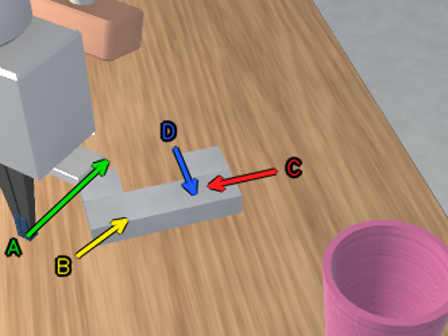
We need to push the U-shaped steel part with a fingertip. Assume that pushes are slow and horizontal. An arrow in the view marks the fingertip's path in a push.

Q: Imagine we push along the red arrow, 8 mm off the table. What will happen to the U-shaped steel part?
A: It slides along with almost no turn.
